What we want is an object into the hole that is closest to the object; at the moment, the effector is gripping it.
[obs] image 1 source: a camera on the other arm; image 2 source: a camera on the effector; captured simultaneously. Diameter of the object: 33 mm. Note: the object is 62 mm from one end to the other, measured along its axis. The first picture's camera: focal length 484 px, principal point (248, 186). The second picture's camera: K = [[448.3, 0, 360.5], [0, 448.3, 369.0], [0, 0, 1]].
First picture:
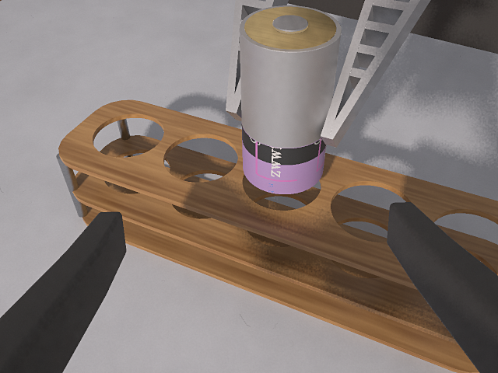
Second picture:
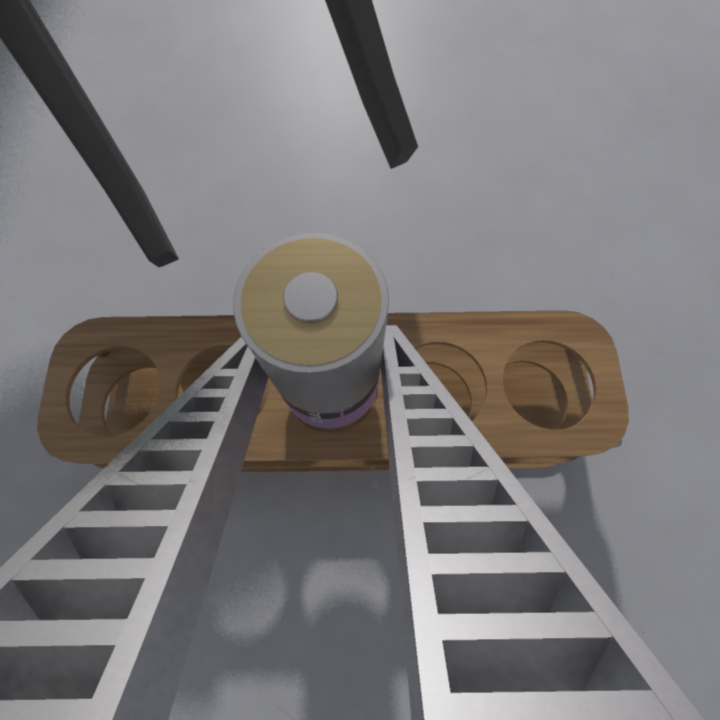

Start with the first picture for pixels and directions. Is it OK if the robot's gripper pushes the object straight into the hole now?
Yes. It's lined up and straight, so slide it straight in.
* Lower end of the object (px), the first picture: (282, 166)
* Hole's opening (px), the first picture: (281, 181)
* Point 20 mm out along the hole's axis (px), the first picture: (283, 144)
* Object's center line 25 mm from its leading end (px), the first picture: (285, 117)
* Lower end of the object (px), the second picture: (329, 380)
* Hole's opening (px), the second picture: (331, 386)
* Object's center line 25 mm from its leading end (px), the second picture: (324, 355)
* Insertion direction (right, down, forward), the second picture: [0.00, 0.31, 0.95]
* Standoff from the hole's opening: 8.3 mm
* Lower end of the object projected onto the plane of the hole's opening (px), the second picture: (331, 387)
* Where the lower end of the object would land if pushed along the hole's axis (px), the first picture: (282, 181)
